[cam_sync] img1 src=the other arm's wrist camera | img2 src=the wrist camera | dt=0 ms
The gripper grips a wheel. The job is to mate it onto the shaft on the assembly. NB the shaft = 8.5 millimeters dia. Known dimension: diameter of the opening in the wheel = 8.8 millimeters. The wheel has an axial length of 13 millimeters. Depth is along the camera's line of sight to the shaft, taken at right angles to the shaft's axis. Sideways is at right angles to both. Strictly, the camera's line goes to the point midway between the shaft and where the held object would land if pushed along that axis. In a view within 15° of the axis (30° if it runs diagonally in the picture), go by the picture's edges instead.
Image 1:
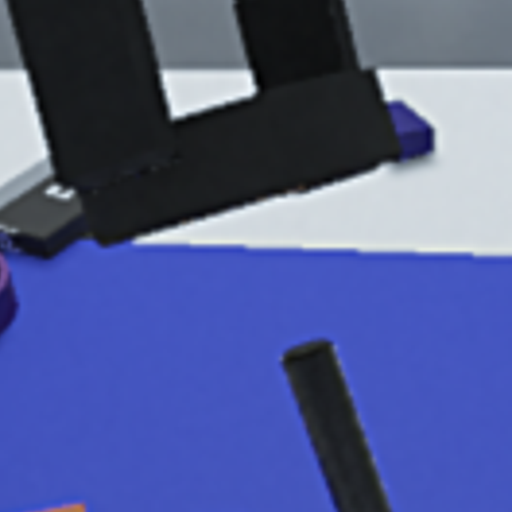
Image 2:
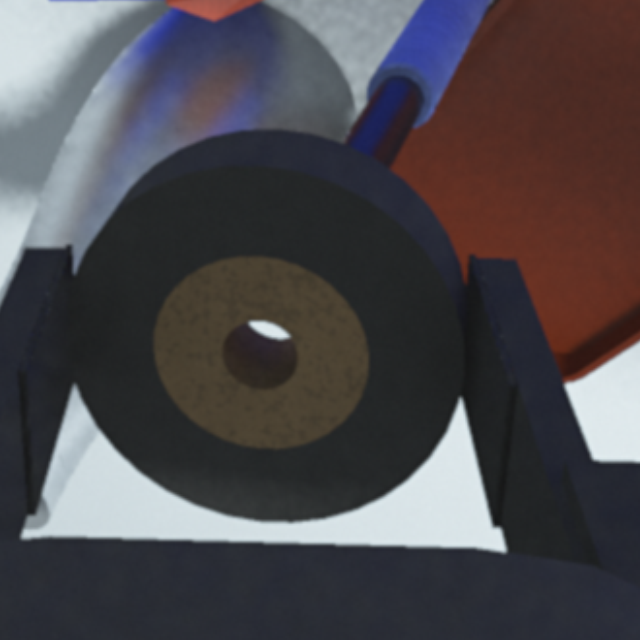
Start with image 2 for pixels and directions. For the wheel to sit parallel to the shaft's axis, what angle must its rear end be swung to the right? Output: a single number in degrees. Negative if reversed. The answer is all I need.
-5
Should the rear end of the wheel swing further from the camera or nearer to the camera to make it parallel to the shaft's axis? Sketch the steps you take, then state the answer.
If it were straight, the wheel would be seen about 34° from end-on
It's seen about 28° from end-on
Its rear end leans 34 - 28 = 6° nearer to the camera, so its leading end points further from the camera
Answer: Further
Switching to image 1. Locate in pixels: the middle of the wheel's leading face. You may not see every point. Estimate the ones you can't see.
[253, 203]
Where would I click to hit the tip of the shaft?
[305, 347]
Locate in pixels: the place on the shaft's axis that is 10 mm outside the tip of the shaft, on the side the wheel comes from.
[282, 283]
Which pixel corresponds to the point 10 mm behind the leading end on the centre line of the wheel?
[229, 134]
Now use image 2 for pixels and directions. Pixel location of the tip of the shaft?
[323, 227]
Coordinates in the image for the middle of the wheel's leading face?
[277, 306]
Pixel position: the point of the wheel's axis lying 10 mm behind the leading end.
[263, 344]
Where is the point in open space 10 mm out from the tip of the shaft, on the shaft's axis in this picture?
[304, 260]
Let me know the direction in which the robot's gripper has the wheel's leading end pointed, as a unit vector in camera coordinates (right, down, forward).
[0.18, -0.43, 0.88]
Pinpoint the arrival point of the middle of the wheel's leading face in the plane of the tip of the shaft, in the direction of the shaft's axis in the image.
[324, 227]
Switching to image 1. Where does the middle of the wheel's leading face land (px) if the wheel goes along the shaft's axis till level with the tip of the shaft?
[305, 347]
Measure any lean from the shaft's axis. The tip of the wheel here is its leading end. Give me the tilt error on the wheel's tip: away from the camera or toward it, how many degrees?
Toward the camera, 8°
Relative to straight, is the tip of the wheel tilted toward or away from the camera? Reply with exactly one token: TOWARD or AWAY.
TOWARD
